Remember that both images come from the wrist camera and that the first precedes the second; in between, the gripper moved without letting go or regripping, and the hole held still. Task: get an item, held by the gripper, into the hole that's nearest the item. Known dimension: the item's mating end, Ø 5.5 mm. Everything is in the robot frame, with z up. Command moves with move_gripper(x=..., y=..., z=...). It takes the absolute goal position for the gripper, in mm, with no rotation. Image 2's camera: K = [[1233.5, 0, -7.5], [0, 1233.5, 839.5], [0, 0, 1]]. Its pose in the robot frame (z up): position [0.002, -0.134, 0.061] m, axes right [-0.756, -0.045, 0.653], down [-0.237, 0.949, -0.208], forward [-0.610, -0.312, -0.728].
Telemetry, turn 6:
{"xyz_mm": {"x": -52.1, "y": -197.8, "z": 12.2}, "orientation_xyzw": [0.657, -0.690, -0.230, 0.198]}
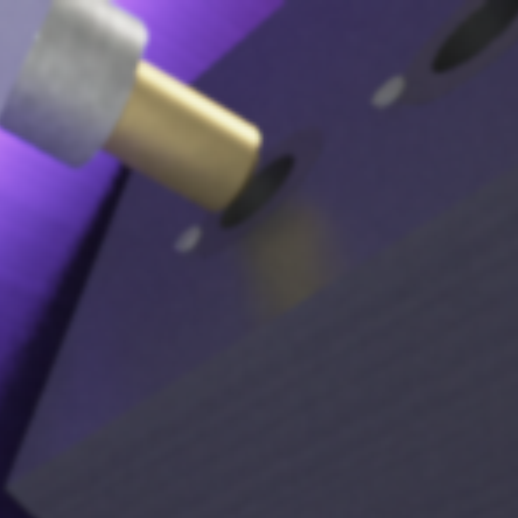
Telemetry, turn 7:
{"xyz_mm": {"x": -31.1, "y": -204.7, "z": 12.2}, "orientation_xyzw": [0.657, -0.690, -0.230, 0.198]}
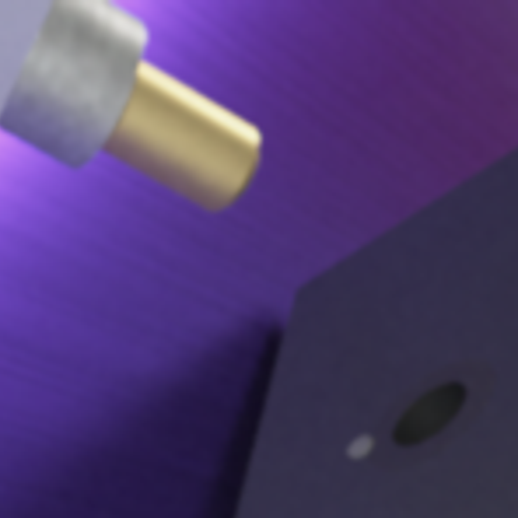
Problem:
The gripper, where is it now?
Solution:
{"x": -31.1, "y": -204.7, "z": 12.2}
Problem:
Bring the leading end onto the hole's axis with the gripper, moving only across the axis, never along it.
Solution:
move_gripper(x=-31.2, y=-205.1, z=12.2)
